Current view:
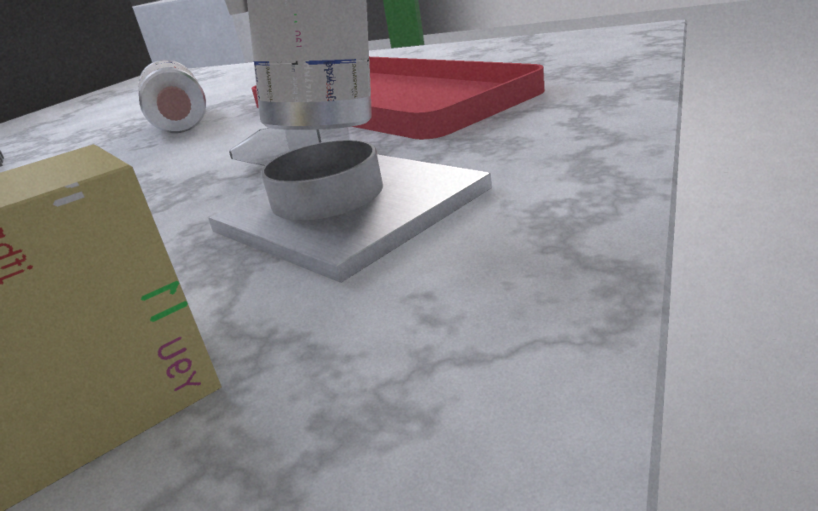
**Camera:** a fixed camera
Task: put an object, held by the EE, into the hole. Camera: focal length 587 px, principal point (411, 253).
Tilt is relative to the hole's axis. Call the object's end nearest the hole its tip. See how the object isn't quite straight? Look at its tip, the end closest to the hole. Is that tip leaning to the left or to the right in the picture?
Left
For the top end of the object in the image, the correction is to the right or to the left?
left
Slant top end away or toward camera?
toward
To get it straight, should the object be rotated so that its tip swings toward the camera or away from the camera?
Away from the camera
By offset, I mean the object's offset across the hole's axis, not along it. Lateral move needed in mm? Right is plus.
-3.3 mm
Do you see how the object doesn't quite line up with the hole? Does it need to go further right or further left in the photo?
It needs to go further left.
